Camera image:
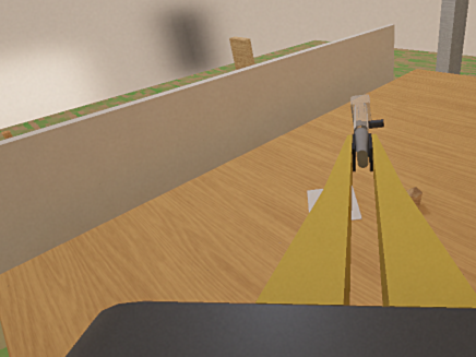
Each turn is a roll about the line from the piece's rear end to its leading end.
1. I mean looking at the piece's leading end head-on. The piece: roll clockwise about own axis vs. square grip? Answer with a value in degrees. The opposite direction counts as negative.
5
